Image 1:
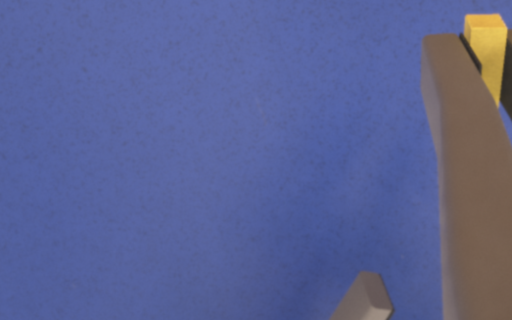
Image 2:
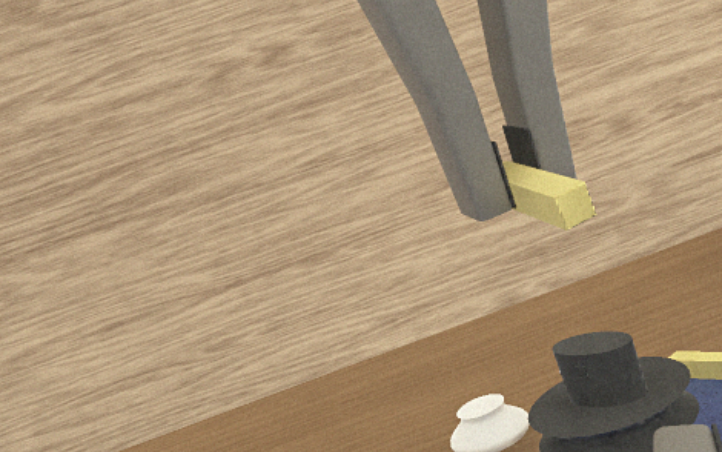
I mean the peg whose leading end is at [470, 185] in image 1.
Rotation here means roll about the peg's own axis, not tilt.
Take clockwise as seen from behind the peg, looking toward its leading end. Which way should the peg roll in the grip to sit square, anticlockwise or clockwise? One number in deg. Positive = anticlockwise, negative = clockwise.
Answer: 5
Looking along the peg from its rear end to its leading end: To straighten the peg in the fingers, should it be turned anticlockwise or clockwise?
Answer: anticlockwise
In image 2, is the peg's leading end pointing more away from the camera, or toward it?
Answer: toward
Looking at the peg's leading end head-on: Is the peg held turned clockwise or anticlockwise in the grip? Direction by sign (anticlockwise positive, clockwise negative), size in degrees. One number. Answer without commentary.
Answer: 5
